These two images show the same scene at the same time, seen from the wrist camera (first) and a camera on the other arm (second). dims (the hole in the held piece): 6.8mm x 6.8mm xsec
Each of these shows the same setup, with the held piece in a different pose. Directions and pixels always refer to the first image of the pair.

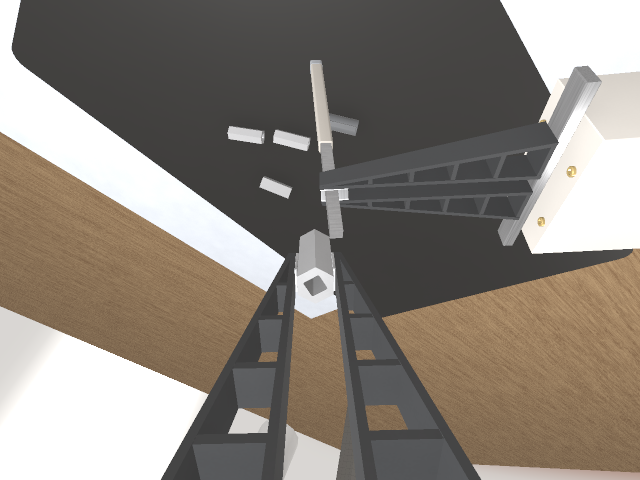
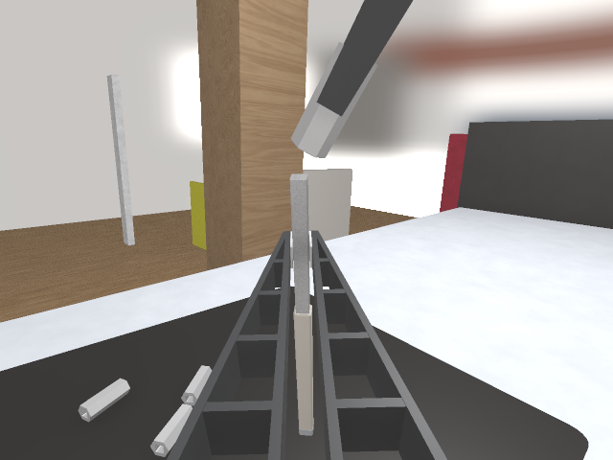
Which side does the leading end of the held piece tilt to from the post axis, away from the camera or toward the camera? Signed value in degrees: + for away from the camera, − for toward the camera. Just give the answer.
29
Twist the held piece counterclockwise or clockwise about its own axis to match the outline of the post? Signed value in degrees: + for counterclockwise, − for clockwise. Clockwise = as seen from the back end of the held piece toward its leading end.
-29
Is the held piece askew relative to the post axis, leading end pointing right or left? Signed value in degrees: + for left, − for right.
0
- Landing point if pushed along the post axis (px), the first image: [313, 231]
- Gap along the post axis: 7 mm

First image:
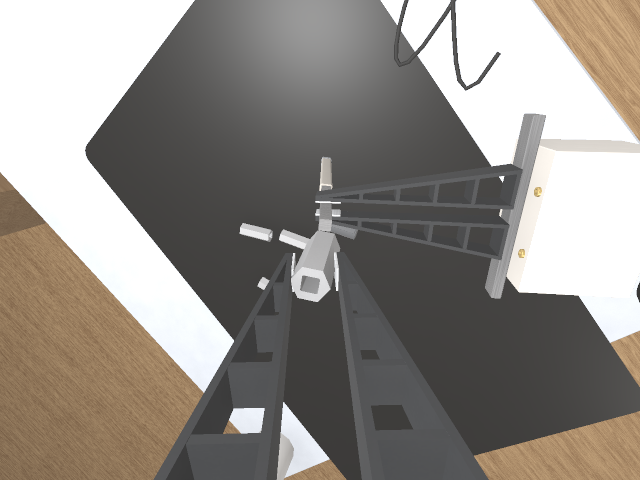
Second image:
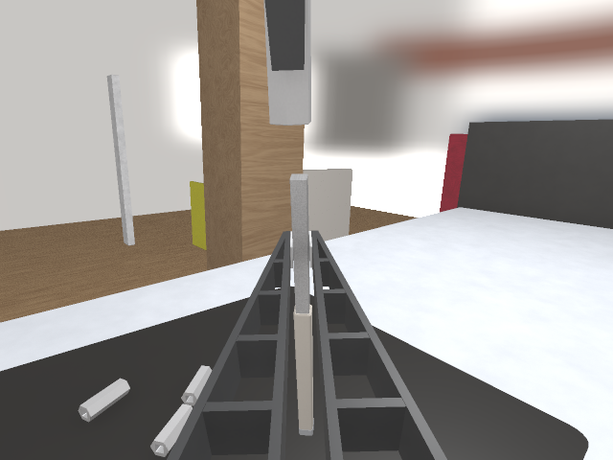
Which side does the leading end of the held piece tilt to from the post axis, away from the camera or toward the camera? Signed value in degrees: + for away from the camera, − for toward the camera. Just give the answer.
1
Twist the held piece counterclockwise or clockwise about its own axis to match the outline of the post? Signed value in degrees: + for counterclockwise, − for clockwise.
2
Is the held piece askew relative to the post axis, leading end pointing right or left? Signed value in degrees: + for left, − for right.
-7
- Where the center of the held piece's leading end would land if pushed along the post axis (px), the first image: [324, 229]
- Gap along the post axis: 20 mm

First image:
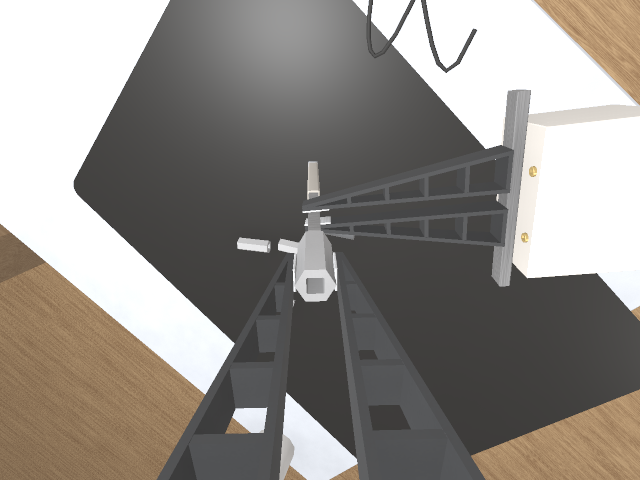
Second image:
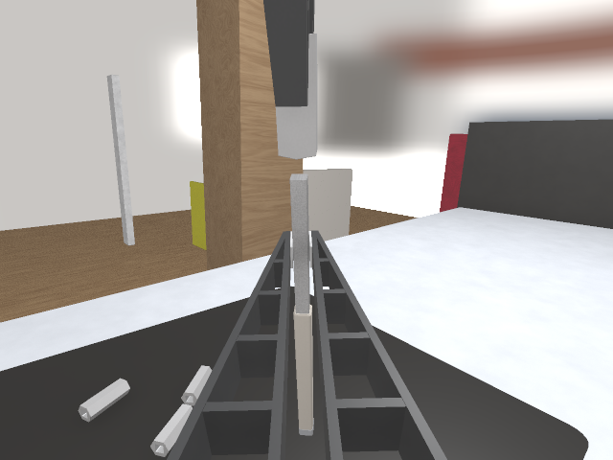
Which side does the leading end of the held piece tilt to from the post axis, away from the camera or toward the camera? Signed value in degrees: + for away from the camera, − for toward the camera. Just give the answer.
0
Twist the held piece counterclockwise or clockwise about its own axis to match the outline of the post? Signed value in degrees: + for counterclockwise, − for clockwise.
0
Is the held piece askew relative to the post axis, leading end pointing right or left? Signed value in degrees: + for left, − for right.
0
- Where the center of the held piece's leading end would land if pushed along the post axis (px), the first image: [314, 236]
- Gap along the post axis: 9 mm

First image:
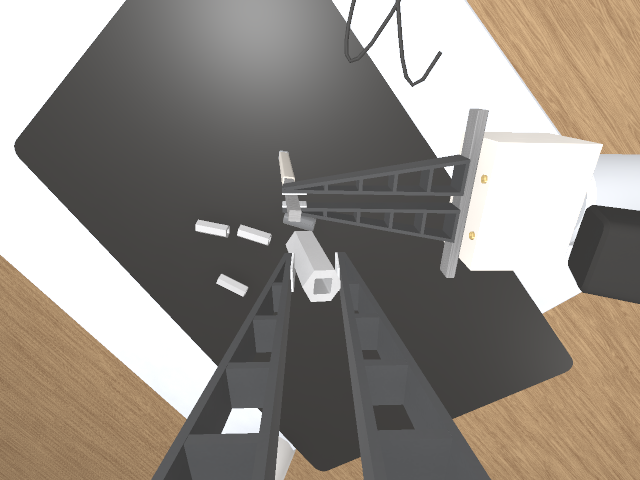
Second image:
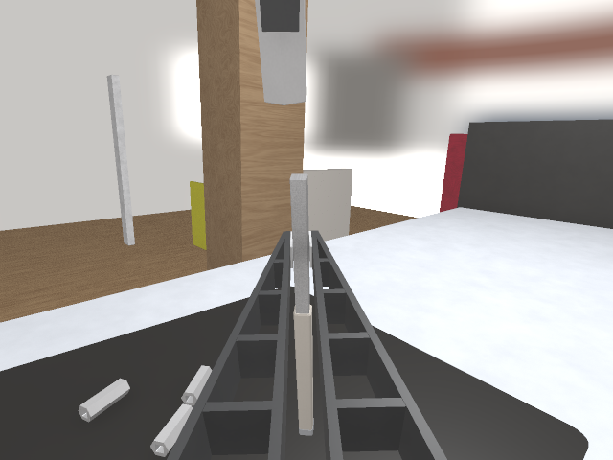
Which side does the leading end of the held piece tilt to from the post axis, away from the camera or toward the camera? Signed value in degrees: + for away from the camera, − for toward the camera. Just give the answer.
-2
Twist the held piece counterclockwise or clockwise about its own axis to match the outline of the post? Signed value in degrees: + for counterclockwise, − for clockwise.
-2
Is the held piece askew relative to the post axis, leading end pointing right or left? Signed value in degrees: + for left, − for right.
7
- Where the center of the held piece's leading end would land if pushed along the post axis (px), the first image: [297, 222]
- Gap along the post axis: 28 mm

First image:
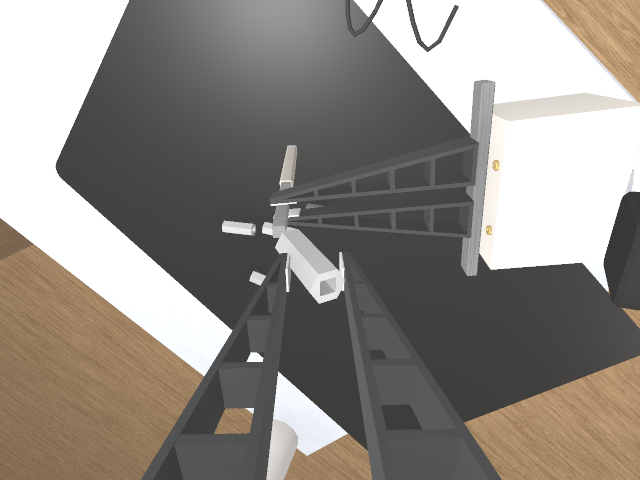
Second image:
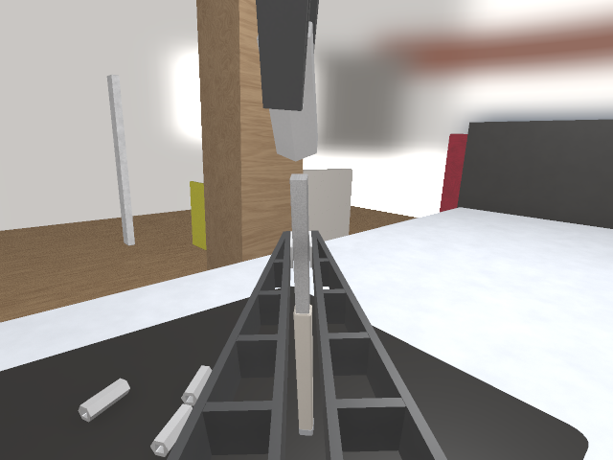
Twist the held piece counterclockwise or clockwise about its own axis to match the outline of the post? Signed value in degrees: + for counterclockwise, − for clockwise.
0
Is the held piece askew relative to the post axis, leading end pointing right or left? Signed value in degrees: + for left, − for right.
24
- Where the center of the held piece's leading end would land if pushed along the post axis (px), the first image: [291, 230]
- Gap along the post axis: 13 mm
